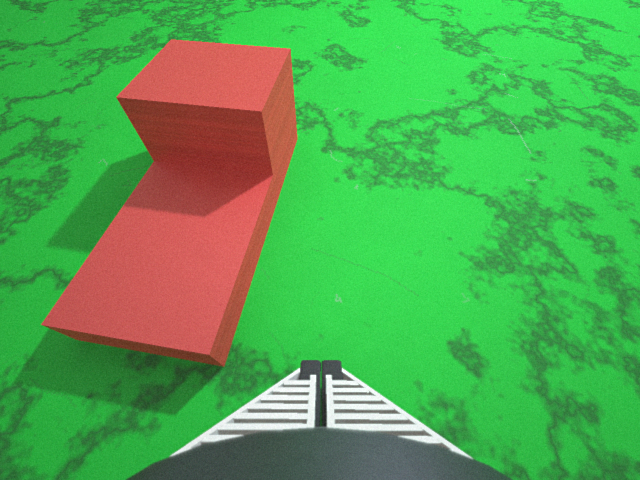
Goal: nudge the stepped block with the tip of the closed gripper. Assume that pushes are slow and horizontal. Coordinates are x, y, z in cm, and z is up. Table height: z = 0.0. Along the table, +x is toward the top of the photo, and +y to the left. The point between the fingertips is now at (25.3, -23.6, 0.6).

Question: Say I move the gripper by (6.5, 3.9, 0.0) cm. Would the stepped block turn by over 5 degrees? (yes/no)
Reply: yes
